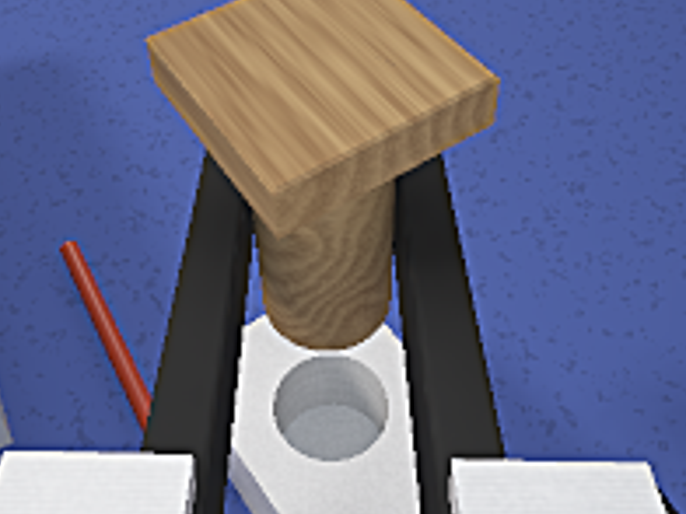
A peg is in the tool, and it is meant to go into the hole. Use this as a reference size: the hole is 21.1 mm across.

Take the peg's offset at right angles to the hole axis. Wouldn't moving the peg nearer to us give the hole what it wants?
Yes
